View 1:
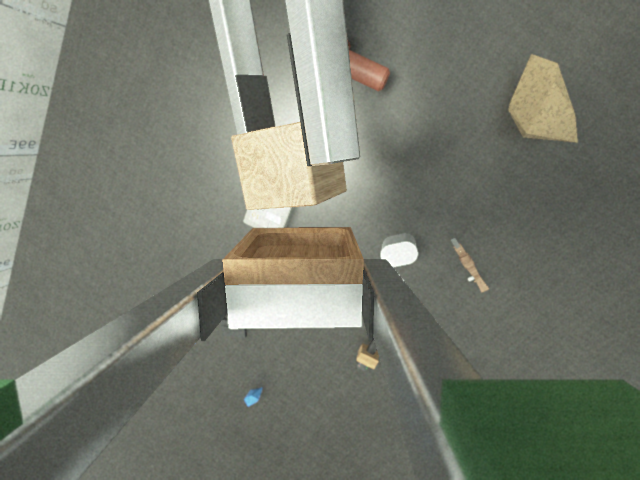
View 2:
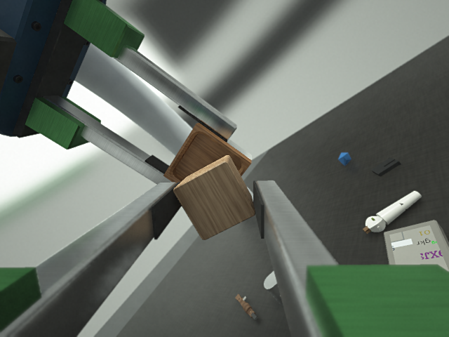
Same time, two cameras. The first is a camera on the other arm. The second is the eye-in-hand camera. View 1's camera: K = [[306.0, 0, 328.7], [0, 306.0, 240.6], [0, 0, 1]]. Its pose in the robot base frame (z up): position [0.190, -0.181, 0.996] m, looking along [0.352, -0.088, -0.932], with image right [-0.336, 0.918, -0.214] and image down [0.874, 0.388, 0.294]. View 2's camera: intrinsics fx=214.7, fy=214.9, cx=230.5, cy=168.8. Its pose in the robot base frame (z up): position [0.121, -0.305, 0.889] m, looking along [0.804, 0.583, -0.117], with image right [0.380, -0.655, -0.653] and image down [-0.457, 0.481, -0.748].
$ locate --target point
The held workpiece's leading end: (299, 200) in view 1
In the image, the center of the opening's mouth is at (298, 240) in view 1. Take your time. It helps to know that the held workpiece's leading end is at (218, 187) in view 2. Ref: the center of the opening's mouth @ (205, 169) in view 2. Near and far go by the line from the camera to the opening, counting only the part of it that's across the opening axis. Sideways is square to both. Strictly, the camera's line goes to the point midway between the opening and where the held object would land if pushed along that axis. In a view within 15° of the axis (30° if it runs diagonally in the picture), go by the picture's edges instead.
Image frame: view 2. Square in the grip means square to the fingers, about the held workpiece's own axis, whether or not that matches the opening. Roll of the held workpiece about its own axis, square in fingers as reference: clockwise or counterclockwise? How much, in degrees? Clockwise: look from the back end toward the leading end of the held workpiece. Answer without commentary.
27 deg counterclockwise
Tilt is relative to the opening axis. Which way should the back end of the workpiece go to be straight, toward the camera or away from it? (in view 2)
Away from the camera, by 8°.
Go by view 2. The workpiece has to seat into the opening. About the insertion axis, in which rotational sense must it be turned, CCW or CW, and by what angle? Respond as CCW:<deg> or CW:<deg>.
CCW:26
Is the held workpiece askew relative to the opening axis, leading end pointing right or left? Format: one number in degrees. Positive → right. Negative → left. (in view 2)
-1
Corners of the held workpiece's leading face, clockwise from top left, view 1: (246, 210), (287, 196), (346, 191), (315, 205)
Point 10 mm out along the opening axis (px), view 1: (297, 216)
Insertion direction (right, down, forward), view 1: [0.00, 0.96, 0.27]
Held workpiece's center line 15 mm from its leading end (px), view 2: (216, 194)
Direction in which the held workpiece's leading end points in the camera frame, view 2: [0.02, -0.17, 0.98]
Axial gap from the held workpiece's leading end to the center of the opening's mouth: 14 mm
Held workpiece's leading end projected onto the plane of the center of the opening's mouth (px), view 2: (222, 180)
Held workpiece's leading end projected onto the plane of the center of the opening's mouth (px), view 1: (300, 231)
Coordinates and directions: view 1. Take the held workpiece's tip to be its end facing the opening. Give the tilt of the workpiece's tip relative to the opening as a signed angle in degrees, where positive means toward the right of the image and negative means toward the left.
+8°
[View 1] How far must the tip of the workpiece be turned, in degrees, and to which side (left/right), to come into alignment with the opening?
8 degrees, left
